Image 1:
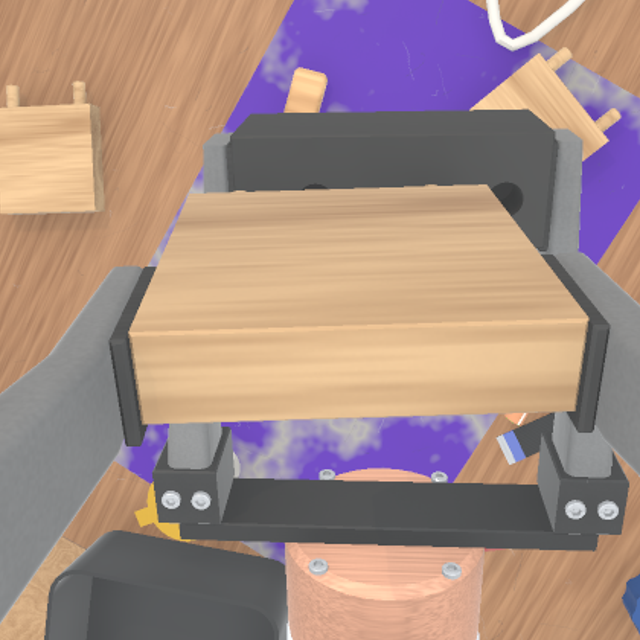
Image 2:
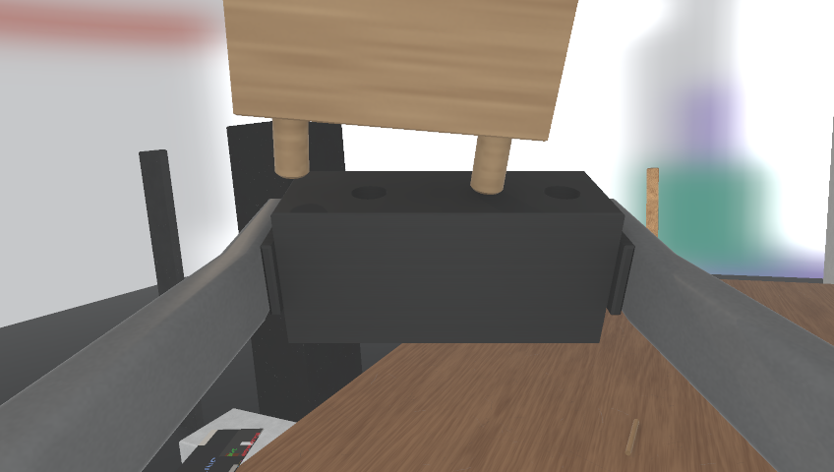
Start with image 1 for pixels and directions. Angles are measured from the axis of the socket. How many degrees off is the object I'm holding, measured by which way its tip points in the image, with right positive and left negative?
-5°
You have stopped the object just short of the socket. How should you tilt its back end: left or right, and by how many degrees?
Left, 5°
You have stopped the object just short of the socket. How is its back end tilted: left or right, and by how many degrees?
Right, 5°
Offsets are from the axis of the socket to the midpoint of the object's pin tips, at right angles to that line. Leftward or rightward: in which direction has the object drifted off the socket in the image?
Leftward
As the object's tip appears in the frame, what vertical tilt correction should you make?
Tip tilted down
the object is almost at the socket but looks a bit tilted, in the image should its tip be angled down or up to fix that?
its tip should be angled down.
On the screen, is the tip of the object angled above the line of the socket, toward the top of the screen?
Yes
